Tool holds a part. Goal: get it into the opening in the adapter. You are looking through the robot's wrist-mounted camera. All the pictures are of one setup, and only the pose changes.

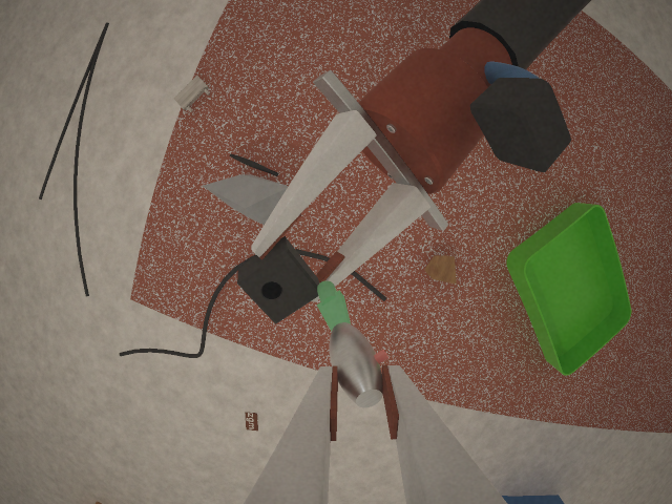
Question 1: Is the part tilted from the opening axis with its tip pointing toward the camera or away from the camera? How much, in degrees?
0 deg
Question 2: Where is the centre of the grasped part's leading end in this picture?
(325, 288)

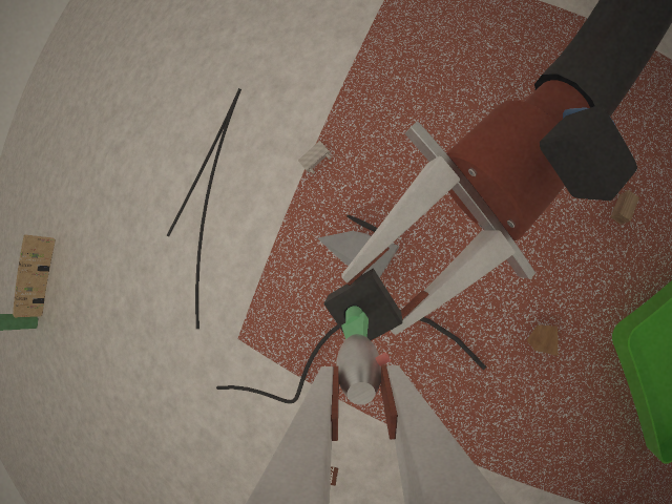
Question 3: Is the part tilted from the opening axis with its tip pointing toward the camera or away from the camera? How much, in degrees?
2 deg away
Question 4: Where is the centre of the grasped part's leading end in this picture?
(354, 313)

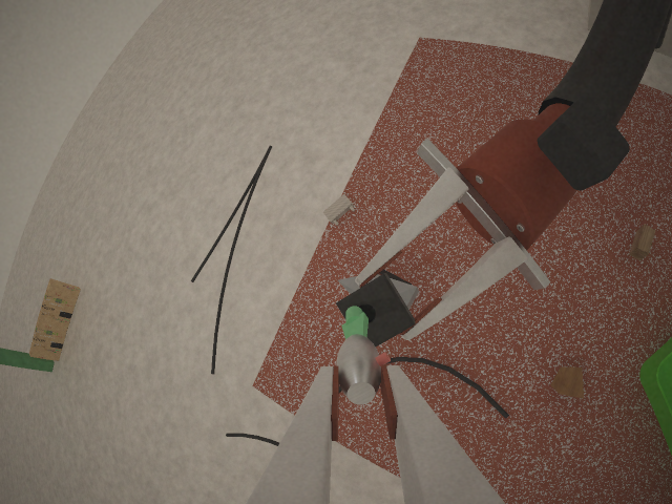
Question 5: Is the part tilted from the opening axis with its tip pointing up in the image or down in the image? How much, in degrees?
13 deg up
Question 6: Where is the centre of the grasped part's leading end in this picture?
(354, 313)

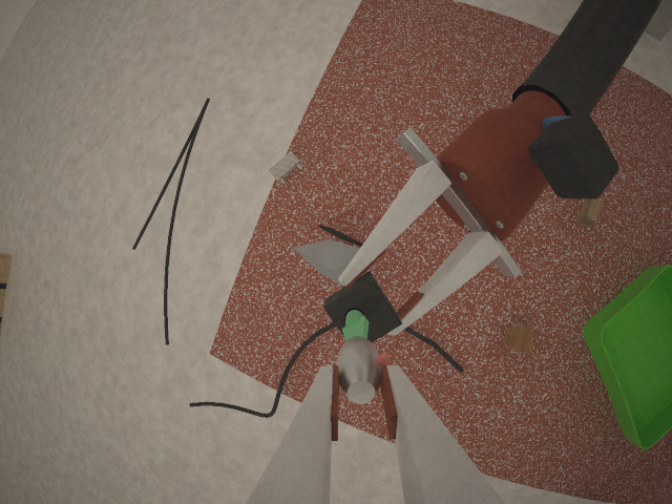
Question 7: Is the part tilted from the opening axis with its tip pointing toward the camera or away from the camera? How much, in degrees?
0 deg
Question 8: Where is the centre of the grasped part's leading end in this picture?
(354, 317)

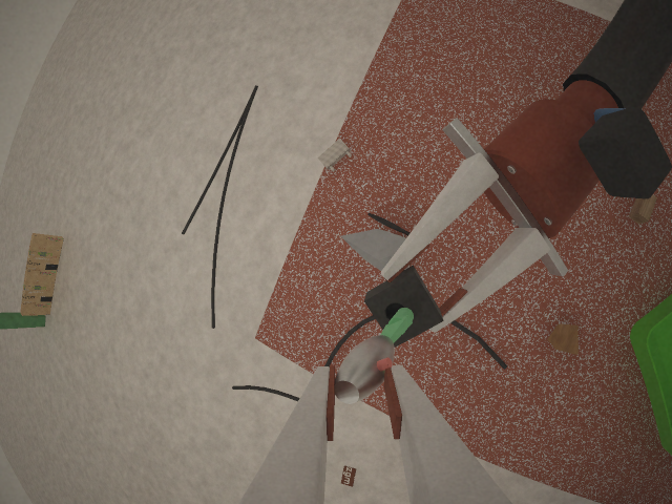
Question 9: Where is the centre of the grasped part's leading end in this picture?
(405, 315)

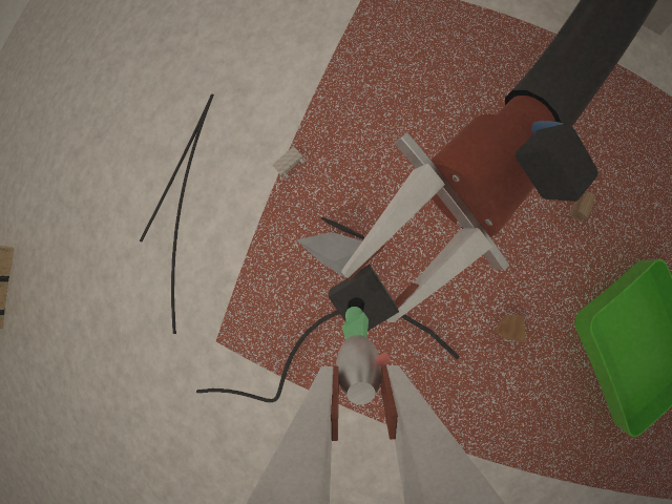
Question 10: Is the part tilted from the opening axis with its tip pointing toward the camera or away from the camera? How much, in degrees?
0 deg
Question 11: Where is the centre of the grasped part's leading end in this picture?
(354, 314)

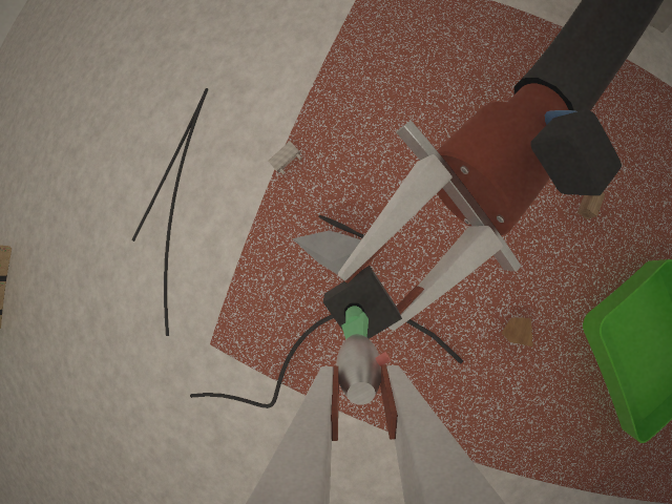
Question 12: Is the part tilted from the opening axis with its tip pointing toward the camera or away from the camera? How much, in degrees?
0 deg
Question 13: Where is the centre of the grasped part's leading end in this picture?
(354, 313)

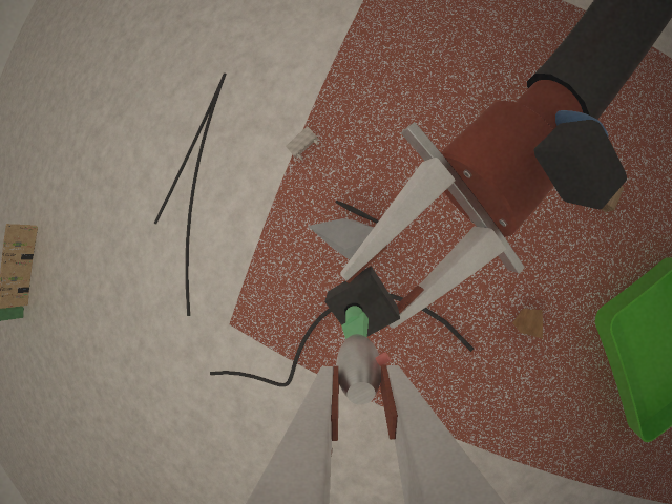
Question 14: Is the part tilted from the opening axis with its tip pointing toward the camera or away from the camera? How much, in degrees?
5 deg away
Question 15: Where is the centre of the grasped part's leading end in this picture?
(354, 313)
